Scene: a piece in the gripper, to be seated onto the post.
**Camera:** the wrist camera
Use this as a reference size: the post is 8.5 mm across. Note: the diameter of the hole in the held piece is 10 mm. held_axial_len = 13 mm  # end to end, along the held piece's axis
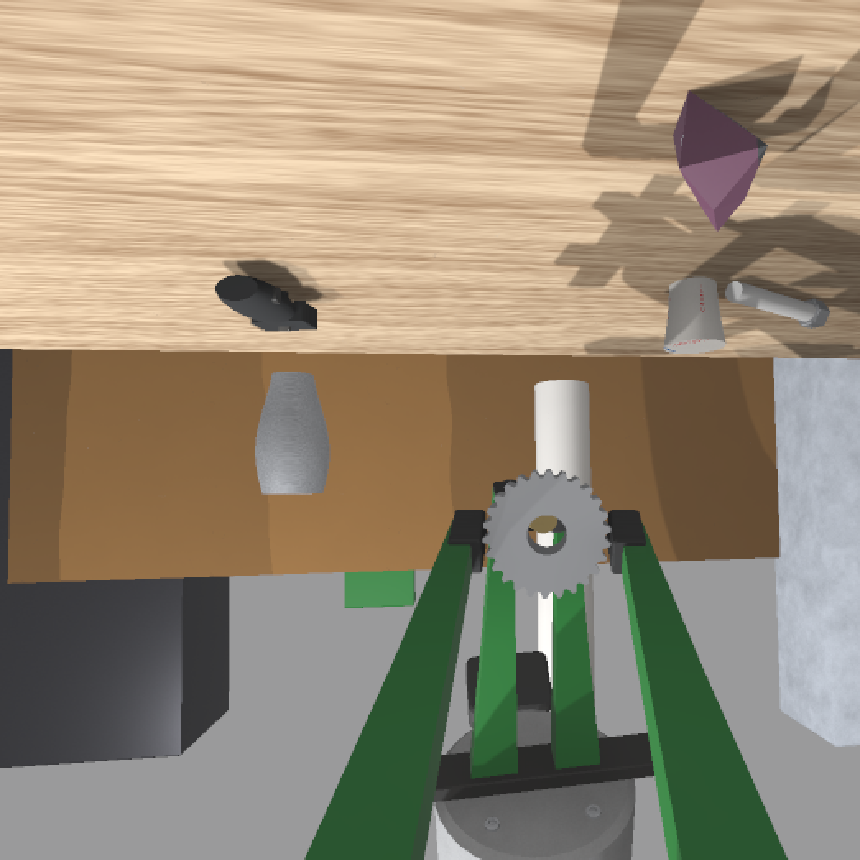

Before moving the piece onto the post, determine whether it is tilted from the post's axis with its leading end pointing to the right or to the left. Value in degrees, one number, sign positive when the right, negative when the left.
10
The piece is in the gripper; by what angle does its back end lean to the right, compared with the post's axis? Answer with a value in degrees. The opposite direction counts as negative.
-10
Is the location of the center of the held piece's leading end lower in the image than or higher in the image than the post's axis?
Lower
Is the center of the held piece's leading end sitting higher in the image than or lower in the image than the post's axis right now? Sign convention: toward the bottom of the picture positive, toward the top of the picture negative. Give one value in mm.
1.5
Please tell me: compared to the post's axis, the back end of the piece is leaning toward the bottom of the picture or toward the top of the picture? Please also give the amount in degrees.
1 degree down
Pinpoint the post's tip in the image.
[543, 518]
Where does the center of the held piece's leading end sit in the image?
[546, 528]
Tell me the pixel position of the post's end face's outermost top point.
[543, 503]
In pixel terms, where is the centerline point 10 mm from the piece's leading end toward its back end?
[546, 533]
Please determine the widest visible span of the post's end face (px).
30
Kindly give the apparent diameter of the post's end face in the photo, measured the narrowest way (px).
29
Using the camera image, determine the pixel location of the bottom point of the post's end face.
[543, 533]
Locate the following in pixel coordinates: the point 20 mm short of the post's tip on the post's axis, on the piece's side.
[556, 527]
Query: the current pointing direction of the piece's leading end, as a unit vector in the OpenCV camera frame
[0.02, -0.04, 1.00]
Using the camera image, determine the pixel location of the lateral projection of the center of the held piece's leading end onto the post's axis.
[548, 522]
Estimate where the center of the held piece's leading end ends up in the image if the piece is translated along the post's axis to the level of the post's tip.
[541, 523]
